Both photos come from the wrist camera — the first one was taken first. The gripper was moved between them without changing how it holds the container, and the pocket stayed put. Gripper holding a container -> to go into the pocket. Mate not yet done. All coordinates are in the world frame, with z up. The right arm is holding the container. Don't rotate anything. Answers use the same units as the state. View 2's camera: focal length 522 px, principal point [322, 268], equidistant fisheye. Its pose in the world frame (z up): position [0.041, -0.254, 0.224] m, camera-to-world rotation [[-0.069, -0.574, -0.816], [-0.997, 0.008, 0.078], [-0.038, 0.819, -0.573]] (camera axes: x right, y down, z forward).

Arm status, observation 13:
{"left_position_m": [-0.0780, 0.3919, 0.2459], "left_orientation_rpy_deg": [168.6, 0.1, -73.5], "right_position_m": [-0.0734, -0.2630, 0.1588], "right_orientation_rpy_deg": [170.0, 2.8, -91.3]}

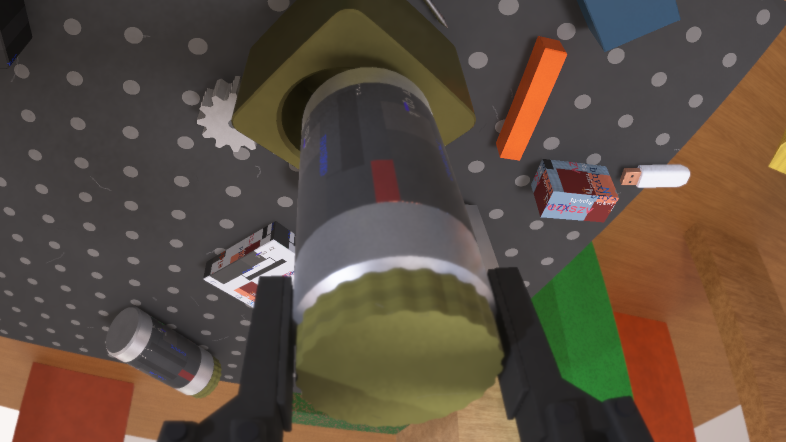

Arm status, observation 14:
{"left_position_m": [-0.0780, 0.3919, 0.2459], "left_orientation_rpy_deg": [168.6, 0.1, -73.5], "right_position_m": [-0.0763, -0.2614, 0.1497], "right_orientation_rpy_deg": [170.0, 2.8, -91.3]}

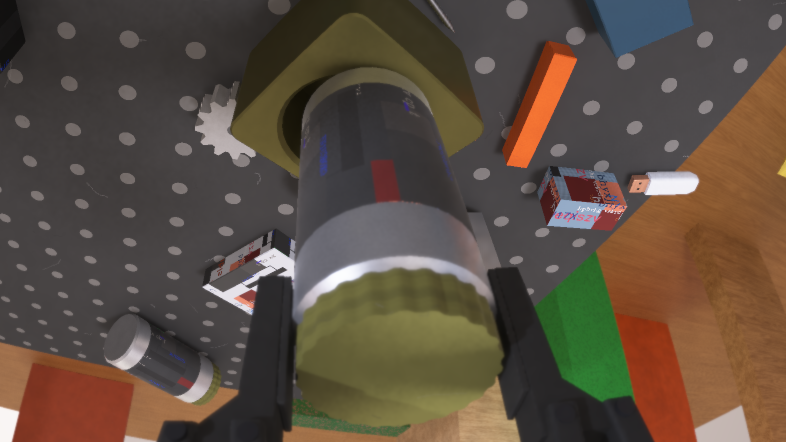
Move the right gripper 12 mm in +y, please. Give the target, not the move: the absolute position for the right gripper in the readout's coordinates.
[-0.0763, -0.2494, 0.1497]
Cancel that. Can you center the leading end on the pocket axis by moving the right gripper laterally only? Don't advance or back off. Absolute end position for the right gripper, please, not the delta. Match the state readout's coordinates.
[-0.0839, -0.2533, 0.1497]
